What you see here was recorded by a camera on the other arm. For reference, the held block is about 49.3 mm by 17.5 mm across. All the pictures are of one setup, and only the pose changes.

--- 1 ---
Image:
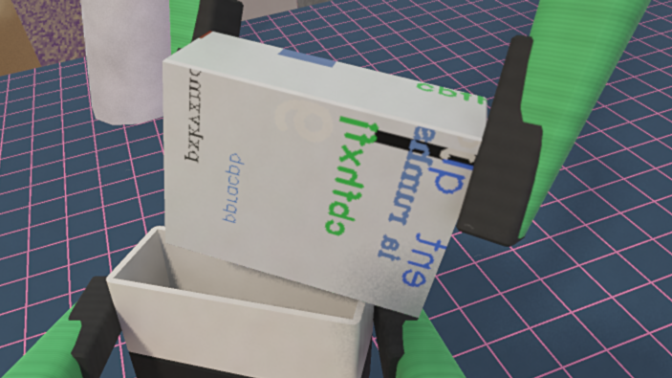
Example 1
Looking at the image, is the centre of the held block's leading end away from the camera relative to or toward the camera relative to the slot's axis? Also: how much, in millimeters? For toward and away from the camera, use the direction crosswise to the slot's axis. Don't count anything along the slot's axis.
toward, 4.8 mm

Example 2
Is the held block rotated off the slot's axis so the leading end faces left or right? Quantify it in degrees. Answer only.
left, 10°

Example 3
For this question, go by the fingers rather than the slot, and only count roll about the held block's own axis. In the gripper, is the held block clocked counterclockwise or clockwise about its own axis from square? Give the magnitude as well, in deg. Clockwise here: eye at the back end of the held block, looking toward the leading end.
counterclockwise, 21°
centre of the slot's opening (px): (243, 268)
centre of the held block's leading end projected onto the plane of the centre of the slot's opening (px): (301, 278)

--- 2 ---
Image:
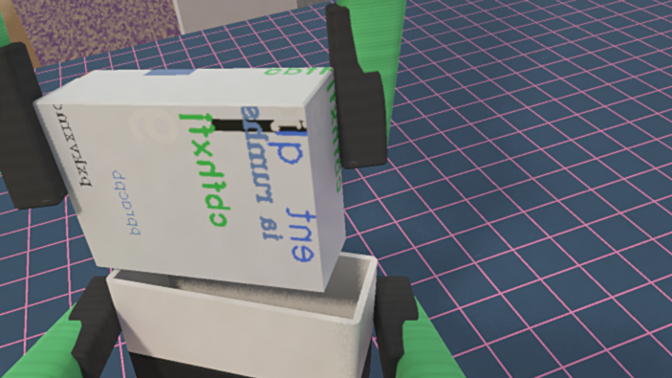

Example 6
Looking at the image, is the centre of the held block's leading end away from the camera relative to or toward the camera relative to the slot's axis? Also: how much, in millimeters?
away, 1.5 mm

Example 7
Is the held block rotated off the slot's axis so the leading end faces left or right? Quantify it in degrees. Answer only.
right, 4°

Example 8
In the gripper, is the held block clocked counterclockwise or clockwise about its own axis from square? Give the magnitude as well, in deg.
clockwise, 21°
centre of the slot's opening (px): (243, 268)
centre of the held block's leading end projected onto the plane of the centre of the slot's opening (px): (223, 267)

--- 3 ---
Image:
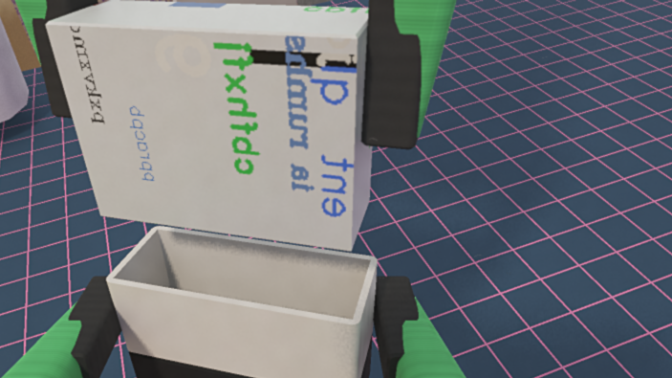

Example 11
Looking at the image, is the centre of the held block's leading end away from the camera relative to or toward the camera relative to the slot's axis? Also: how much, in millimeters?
0.0 mm

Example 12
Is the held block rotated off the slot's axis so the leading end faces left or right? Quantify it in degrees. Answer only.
0°

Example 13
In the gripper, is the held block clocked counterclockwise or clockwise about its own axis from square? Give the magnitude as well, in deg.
0°
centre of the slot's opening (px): (243, 268)
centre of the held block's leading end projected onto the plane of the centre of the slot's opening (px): (243, 268)

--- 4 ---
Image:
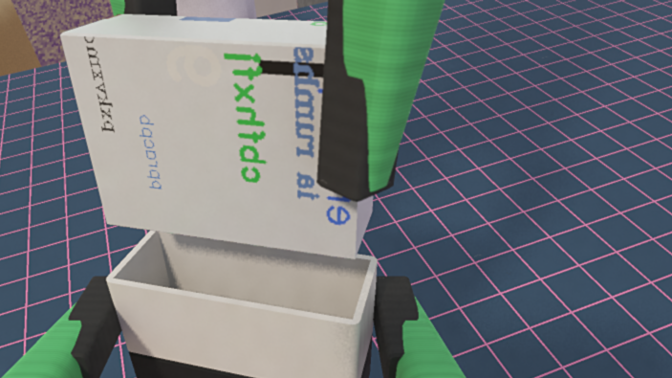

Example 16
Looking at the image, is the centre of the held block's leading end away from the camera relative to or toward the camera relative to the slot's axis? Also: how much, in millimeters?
away, 0.1 mm

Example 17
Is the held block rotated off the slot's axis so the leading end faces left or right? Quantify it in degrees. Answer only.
left, 1°

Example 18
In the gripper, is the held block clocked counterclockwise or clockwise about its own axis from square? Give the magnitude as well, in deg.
counterclockwise, 29°
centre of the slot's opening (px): (243, 268)
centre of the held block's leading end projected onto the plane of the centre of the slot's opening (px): (246, 268)

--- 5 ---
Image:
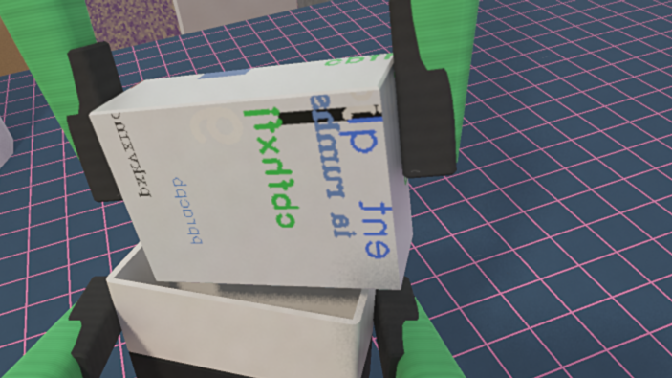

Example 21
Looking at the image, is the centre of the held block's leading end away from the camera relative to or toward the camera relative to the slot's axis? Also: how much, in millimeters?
toward, 4.5 mm

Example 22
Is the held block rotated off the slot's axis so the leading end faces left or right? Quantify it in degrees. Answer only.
right, 8°

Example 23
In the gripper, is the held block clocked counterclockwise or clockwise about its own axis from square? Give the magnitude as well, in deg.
clockwise, 6°
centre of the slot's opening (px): (243, 268)
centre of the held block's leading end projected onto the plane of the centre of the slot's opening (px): (284, 278)
